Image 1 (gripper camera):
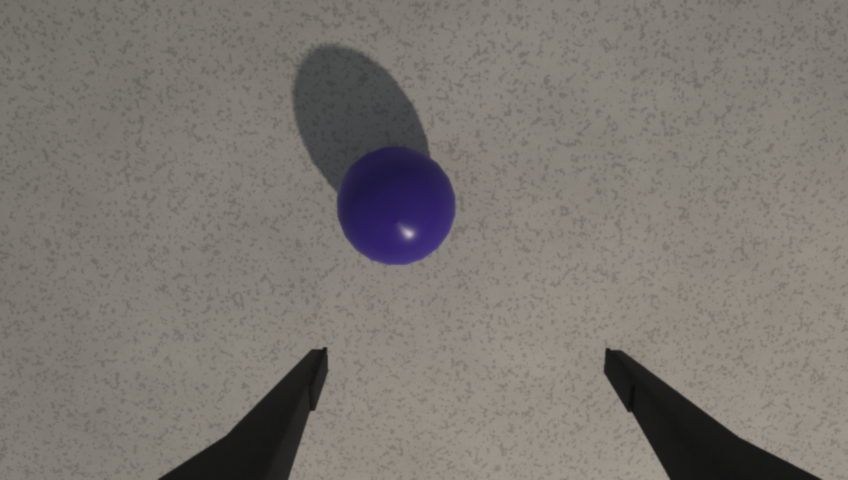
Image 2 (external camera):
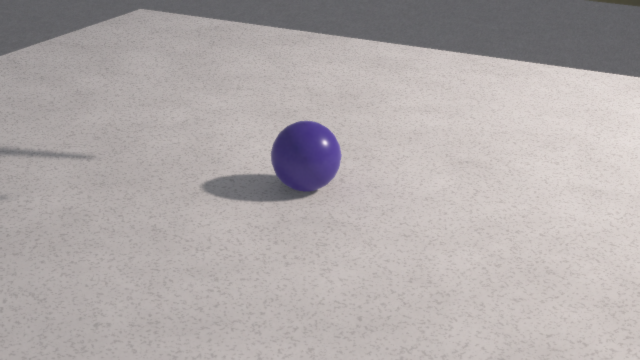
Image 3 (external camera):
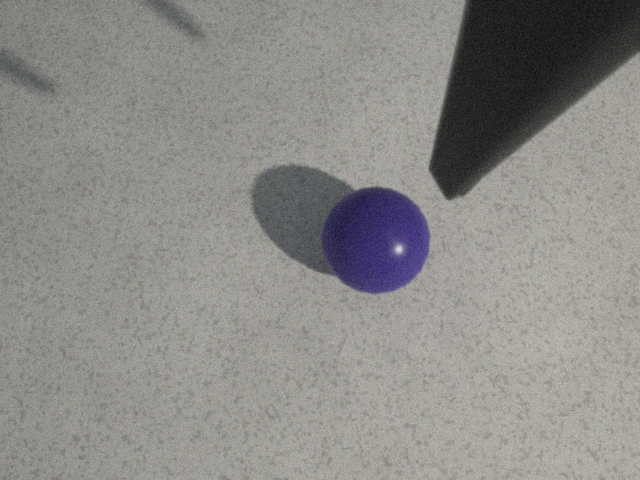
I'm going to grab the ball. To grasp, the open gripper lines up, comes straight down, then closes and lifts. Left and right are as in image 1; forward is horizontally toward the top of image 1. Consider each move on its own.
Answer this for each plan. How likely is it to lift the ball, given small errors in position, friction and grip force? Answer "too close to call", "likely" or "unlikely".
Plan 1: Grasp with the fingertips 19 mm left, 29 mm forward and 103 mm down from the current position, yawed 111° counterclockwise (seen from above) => too close to call
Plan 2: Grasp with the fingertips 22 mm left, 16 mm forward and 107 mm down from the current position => likely
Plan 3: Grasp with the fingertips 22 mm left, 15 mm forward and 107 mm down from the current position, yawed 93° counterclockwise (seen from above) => likely
